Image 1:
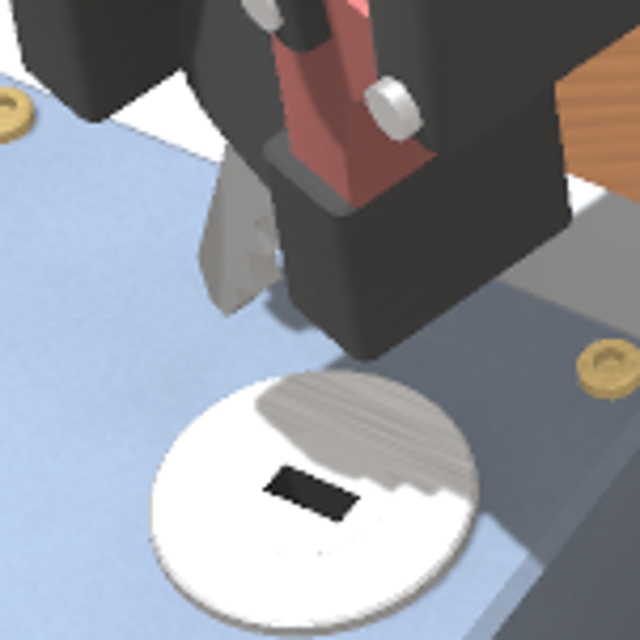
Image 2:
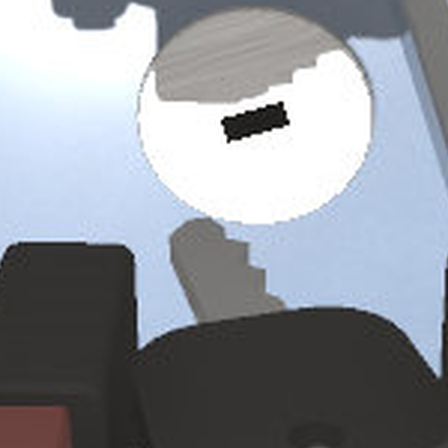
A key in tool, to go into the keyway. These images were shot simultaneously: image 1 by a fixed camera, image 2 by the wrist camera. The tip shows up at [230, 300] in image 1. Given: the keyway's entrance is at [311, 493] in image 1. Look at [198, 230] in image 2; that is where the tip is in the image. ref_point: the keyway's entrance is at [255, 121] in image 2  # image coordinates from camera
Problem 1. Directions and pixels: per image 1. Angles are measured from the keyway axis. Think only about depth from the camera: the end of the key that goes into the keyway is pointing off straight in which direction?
Away from the camera
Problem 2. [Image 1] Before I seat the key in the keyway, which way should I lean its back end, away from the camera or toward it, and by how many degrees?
Away from the camera, by 11.3 degrees.
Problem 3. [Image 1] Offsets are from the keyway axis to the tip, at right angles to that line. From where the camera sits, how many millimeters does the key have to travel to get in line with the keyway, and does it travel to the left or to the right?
4 mm, to the right
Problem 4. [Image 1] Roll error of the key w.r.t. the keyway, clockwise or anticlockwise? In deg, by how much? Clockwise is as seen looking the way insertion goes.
clockwise, 18.1°
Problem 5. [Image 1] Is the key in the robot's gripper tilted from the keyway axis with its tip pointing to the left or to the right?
left
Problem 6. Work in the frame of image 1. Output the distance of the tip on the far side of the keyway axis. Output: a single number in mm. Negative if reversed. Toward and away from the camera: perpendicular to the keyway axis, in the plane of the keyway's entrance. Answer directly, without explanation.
4
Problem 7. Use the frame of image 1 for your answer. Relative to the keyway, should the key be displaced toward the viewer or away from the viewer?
Toward the viewer
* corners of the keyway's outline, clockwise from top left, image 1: [284, 463], [361, 496], [339, 524], [261, 490]
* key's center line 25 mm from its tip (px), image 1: [275, 130]
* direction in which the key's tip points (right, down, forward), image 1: [-0.20, 0.63, 0.75]
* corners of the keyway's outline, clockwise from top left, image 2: [218, 118], [282, 100], [291, 125], [227, 143]
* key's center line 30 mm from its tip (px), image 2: [281, 392]
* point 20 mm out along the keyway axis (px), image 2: [249, 212]
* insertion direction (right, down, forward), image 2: [0.01, -0.34, 0.94]
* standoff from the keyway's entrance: 21 mm
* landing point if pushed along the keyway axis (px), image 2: [212, 132]
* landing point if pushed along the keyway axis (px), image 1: [261, 469]
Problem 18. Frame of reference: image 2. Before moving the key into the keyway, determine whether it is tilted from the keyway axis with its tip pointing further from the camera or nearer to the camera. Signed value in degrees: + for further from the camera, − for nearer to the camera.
8.1
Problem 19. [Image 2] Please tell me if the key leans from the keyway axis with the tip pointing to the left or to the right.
left
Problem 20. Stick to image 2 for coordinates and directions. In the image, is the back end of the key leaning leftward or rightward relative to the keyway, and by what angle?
Rightward, 15.7°
